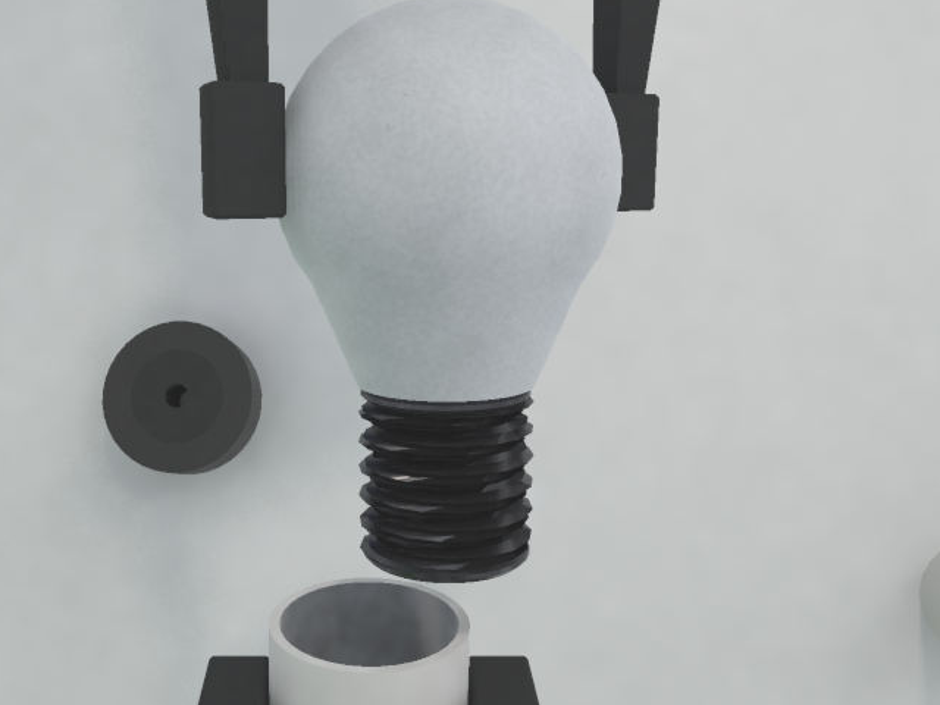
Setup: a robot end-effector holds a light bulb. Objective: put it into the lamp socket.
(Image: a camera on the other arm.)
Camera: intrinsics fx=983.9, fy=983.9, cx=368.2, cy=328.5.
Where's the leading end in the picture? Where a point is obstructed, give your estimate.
(445, 552)
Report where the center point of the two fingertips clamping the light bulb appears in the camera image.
(442, 213)
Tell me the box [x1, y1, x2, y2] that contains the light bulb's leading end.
[367, 525, 524, 583]
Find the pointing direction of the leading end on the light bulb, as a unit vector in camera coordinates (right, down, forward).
[0.01, 0.99, 0.14]
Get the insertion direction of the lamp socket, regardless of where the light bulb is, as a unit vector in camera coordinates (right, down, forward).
[-0.01, 0.98, 0.18]
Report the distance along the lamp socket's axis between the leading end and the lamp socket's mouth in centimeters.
1.2 cm
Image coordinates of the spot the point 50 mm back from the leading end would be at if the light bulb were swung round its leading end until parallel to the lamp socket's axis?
(453, 219)
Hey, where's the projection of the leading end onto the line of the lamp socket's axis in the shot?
(369, 548)
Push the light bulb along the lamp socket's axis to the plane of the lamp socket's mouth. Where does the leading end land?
(443, 624)
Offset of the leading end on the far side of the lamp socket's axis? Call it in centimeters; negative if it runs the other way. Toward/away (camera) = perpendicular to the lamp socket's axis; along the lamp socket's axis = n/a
-0.1
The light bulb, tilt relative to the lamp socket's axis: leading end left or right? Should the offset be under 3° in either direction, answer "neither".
neither
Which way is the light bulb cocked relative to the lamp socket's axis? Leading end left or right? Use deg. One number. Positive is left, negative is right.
-1
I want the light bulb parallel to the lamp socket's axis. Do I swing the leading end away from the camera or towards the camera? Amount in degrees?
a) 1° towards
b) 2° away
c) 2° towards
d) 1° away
b
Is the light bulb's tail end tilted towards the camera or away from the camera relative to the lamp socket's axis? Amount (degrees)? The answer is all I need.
away, 2°
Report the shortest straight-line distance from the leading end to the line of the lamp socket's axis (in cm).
1.1 cm
